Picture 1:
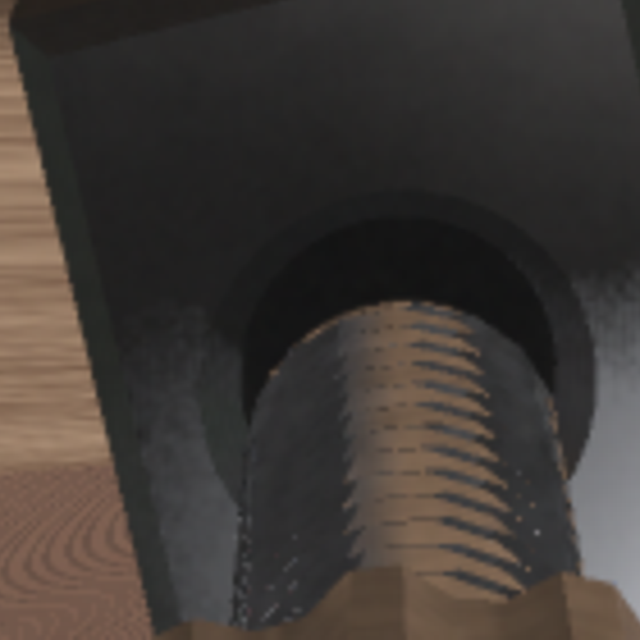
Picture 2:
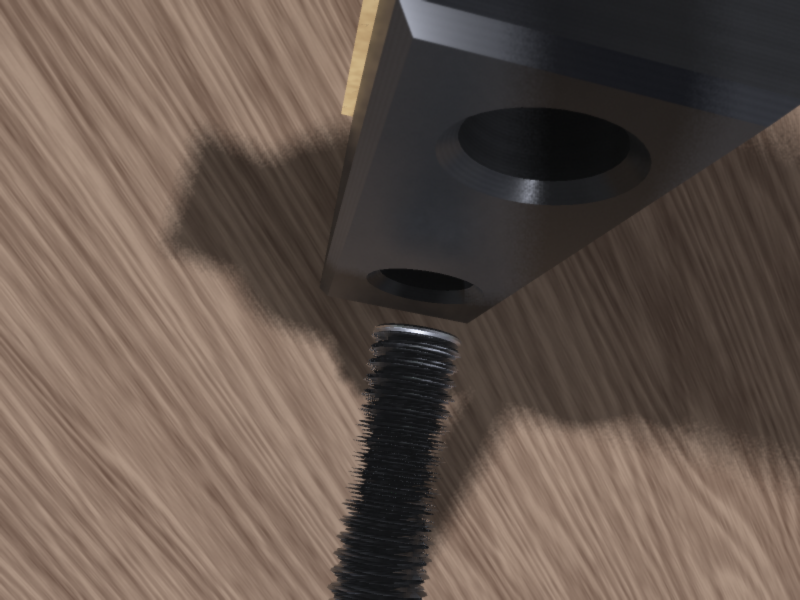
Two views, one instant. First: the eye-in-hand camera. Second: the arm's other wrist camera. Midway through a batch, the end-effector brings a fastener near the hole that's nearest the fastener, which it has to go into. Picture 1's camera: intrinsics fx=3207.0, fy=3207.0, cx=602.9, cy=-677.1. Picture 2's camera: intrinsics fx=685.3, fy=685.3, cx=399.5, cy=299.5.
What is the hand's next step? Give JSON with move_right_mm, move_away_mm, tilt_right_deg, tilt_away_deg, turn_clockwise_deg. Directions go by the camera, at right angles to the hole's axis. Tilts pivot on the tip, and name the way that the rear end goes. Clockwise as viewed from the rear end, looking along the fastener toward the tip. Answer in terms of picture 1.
{"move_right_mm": 0.0, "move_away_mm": 0.0, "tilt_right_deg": 0, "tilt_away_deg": 0, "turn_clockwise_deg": 0}
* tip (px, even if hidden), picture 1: (401, 449)
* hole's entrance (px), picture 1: (399, 386)
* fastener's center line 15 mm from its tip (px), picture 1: (407, 577)
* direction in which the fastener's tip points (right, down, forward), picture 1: [-0.08, -0.03, 1.00]
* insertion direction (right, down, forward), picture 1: [-0.08, -0.03, 1.00]
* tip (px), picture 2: (417, 334)
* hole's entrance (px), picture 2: (424, 287)
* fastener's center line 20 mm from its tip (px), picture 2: (399, 451)
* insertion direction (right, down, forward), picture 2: [0.16, -0.96, 0.24]
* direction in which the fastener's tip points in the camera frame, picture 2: [0.16, -0.96, 0.24]
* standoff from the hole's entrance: 8 mm
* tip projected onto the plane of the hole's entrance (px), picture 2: (424, 287)
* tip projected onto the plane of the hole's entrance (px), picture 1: (399, 387)
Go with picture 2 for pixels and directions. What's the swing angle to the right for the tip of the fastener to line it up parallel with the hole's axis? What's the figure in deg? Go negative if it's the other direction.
0
